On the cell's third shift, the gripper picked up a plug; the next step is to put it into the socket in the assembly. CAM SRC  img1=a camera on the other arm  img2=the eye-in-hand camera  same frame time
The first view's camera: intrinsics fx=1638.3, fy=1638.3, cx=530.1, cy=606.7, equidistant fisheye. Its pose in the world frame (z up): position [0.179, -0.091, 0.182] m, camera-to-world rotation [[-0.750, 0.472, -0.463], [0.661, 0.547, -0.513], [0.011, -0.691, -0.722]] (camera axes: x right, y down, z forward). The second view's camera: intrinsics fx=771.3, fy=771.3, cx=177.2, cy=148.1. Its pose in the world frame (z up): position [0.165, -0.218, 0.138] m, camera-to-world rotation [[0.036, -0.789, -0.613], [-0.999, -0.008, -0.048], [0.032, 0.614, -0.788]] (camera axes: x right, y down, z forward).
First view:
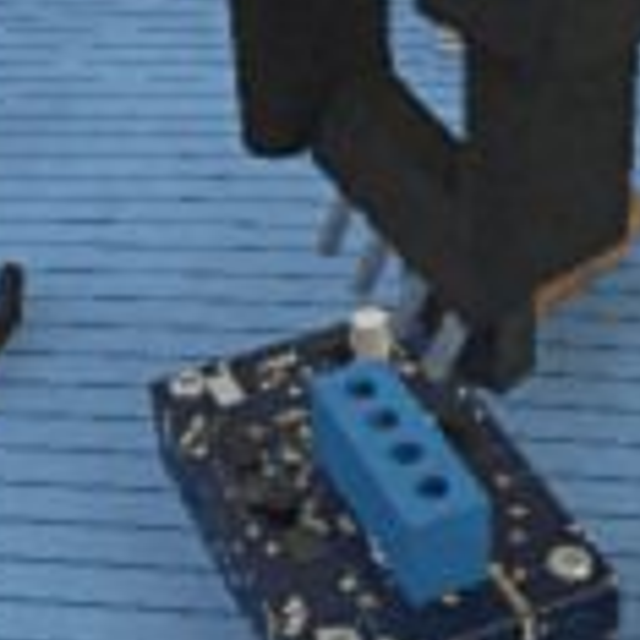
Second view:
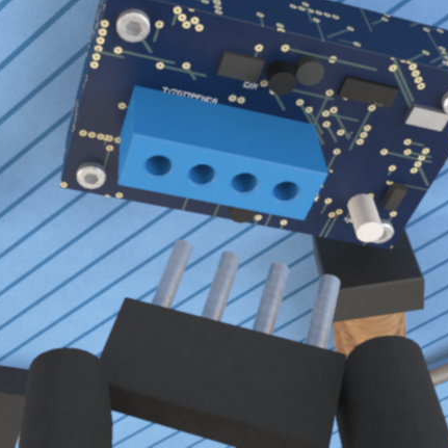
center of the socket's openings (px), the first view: (395, 434)
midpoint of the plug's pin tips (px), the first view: (378, 309)
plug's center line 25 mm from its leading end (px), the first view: (438, 174)
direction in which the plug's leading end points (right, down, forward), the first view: [-0.36, 0.54, 0.76]
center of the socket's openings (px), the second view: (223, 180)
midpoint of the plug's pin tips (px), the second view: (255, 262)
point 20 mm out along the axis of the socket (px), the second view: (233, 262)
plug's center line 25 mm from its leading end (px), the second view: (211, 406)
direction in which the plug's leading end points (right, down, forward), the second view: [0.31, -0.70, 0.64]
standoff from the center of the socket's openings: 1.91 cm
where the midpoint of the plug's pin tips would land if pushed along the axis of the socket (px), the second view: (243, 185)
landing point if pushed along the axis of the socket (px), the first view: (385, 418)

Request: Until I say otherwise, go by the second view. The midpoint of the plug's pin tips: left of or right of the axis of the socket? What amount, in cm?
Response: right, 0.34 cm

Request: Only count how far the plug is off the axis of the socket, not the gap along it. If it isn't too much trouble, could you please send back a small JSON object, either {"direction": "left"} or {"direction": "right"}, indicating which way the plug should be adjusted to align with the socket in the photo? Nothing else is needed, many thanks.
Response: {"direction": "left"}

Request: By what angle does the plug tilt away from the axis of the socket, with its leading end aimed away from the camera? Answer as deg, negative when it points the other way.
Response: -7

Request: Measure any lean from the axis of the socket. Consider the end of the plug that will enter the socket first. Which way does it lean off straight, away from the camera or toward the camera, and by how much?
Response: Toward the camera, 7°

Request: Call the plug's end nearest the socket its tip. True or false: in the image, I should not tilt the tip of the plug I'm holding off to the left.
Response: False

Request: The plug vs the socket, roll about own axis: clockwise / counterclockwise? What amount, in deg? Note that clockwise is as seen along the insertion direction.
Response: counterclockwise, 17°

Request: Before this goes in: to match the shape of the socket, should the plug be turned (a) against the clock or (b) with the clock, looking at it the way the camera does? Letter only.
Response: b

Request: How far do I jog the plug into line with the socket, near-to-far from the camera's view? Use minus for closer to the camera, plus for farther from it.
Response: -1.8 mm

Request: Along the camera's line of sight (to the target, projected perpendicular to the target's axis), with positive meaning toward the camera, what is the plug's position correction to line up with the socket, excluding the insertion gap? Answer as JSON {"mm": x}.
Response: {"mm": 1.8}

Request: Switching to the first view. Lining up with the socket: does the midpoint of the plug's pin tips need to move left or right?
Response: right

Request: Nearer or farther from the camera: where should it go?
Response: nearer

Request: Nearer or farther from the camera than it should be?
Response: farther
